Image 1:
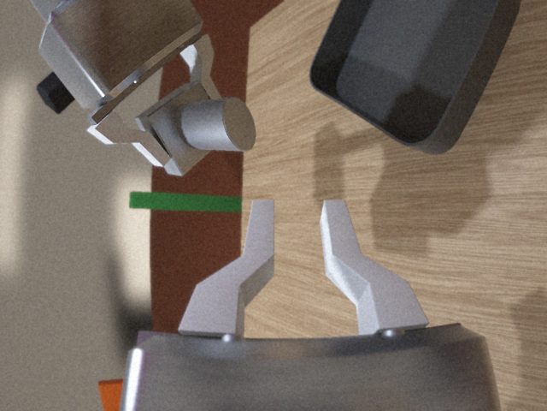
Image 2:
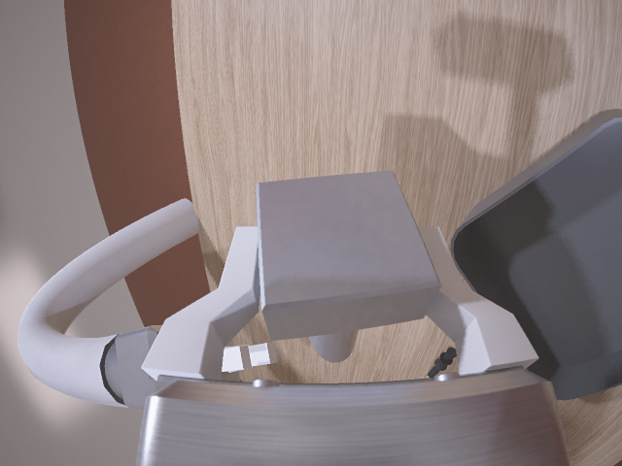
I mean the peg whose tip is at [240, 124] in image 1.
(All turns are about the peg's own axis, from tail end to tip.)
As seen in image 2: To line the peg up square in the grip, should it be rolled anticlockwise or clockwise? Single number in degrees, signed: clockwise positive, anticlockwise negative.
8
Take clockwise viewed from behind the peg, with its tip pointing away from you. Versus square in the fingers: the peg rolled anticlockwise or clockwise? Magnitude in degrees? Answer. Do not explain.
8° anticlockwise
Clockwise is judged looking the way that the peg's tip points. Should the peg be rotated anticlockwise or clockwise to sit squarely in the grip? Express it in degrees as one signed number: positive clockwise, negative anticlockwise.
8
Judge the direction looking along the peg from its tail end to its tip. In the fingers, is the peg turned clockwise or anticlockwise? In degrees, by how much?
8° anticlockwise
